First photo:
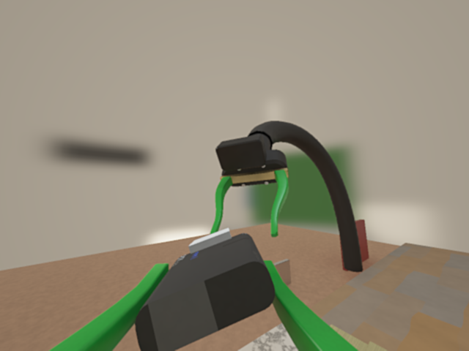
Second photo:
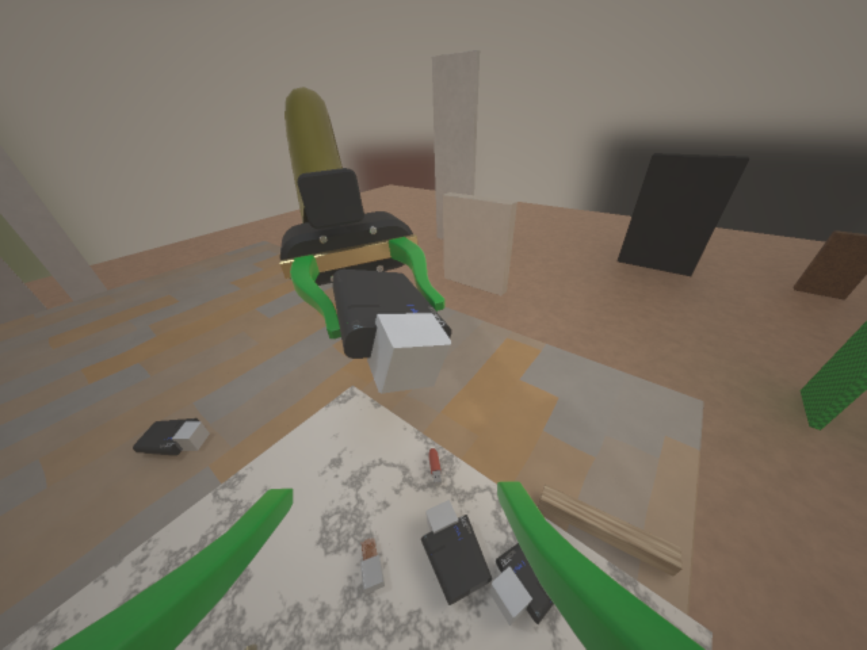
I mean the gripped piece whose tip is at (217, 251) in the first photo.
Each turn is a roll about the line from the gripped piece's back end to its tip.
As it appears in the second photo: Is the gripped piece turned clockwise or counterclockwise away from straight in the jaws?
clockwise

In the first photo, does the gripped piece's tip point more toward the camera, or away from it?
away

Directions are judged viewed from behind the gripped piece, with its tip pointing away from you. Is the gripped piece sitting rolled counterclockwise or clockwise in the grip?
counterclockwise

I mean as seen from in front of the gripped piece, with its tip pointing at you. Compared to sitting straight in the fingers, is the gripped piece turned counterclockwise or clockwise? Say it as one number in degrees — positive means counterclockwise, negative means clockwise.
-19
